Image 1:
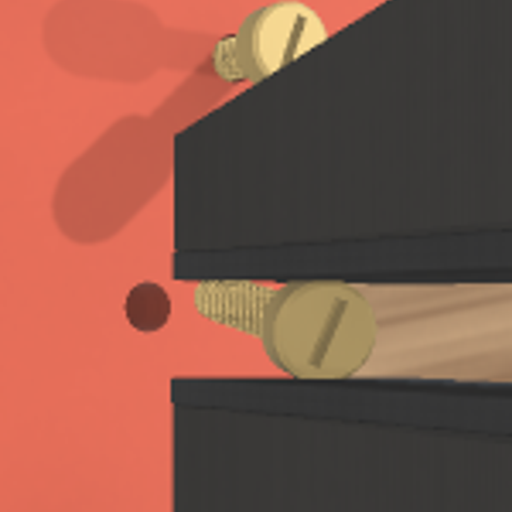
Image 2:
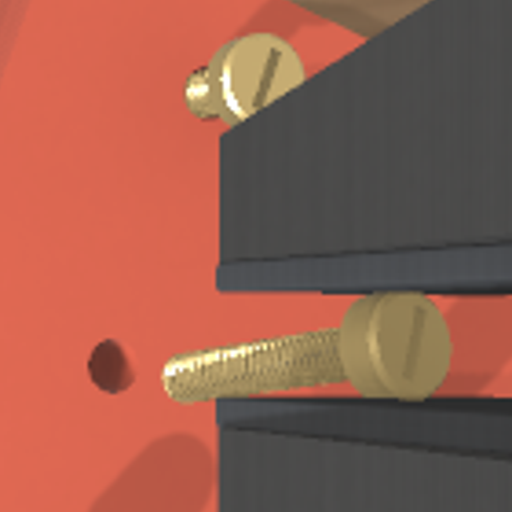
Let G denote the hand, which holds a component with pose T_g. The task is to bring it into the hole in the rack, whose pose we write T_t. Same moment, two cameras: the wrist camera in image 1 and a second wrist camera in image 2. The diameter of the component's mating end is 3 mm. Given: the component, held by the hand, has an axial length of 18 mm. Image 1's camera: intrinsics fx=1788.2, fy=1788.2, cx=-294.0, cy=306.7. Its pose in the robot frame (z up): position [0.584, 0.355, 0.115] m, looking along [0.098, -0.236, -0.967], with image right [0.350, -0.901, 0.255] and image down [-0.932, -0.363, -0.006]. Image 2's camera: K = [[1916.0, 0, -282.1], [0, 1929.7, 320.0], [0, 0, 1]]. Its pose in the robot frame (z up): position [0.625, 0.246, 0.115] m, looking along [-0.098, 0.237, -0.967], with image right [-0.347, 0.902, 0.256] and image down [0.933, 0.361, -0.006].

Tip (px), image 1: (215, 297)
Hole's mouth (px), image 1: (147, 307)
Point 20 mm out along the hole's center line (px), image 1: (317, 305)
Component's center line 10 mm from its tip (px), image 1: (272, 315)
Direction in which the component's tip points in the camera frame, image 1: [-0.05, -0.11, 0.99]
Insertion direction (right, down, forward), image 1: [-0.26, 0.01, 0.97]
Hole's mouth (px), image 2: (113, 366)
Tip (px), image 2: (180, 378)
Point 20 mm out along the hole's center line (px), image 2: (283, 372)
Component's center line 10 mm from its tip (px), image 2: (301, 360)
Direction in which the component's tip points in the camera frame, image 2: [-0.44, 0.13, 0.89]
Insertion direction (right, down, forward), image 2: [-0.26, 0.01, 0.97]
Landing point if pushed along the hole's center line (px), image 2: (113, 375)
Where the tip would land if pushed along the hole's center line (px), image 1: (148, 298)
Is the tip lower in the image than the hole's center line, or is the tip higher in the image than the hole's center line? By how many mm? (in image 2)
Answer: Lower, 0.6 mm
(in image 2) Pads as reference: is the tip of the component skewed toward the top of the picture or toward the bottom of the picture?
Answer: Down
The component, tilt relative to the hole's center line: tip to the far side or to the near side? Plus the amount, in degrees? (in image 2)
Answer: Near side, 11.4°
